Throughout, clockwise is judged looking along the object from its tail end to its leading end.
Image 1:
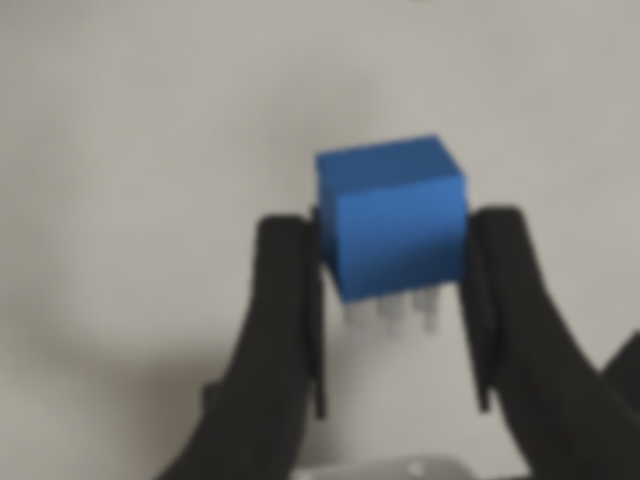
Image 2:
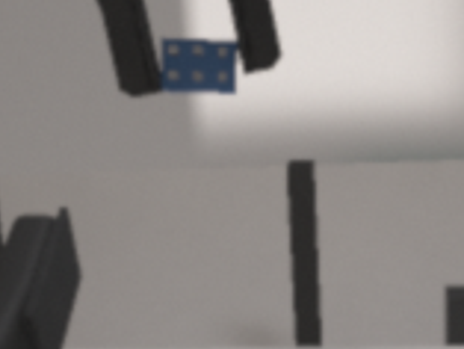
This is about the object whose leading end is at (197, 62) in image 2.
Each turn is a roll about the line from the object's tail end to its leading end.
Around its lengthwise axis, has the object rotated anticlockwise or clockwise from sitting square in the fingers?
anticlockwise

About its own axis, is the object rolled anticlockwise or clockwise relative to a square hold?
anticlockwise
